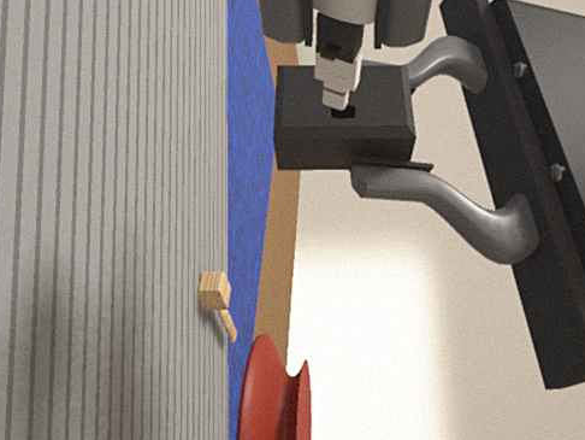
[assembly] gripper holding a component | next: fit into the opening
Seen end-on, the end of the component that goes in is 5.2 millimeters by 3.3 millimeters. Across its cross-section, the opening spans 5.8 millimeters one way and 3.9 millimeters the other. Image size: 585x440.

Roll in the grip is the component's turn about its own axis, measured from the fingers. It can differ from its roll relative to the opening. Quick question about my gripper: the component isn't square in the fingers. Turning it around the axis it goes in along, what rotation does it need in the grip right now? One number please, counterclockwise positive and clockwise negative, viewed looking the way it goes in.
20°
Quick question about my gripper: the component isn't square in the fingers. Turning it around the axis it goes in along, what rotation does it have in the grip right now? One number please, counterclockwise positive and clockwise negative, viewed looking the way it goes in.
-20°
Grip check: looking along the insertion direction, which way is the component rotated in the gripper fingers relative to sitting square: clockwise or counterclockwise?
Clockwise
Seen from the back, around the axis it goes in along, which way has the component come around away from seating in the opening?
Clockwise
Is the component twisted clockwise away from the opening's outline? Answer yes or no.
Yes
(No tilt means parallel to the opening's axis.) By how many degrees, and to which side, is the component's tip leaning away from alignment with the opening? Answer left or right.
2 degrees, left
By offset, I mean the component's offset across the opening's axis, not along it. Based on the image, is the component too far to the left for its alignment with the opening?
Yes
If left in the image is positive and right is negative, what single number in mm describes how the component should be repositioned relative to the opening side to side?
-1.9 mm
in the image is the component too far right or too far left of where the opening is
too far left
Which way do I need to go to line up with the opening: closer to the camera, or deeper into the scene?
Deeper into the scene.
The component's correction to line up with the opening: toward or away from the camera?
Away
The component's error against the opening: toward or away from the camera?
Toward
